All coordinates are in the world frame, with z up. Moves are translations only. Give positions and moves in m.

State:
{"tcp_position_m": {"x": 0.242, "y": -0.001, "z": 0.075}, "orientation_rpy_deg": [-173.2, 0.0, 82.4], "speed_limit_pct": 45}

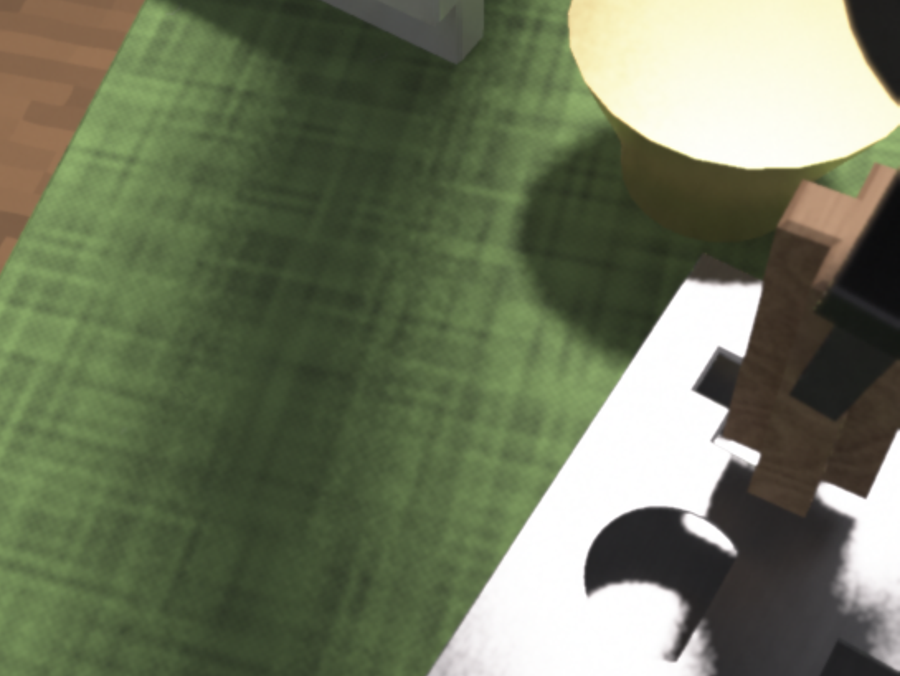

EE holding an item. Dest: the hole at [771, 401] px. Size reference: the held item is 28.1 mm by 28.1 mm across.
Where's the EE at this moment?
{"x": 0.242, "y": -0.001, "z": 0.075}
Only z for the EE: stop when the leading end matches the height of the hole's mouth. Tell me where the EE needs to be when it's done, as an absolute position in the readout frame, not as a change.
{"x": 0.242, "y": -0.001, "z": 0.063}
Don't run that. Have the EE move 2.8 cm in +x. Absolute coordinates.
{"x": 0.270, "y": -0.001, "z": 0.075}
